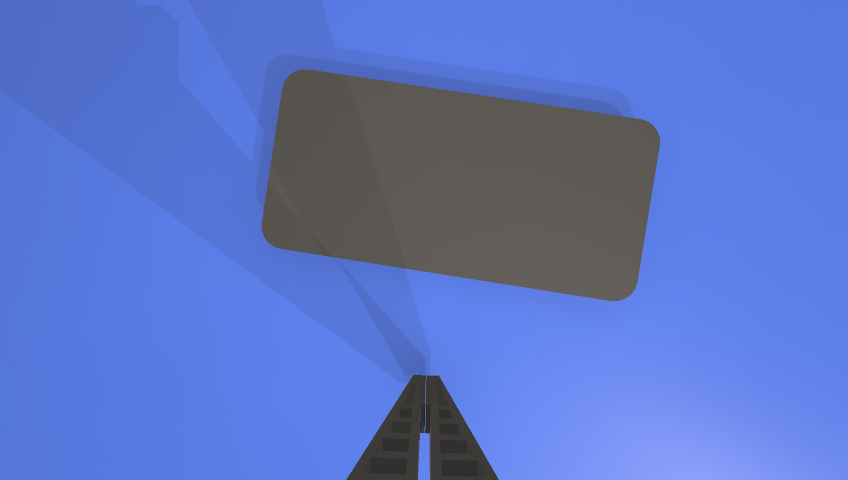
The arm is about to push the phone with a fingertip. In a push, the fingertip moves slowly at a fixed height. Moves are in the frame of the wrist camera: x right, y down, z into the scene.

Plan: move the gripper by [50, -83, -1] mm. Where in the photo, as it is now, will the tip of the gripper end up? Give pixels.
[539, 199]

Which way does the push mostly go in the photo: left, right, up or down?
up

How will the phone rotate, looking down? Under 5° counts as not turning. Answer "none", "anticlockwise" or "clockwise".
anticlockwise

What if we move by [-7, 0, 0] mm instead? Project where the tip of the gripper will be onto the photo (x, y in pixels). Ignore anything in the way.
[409, 387]
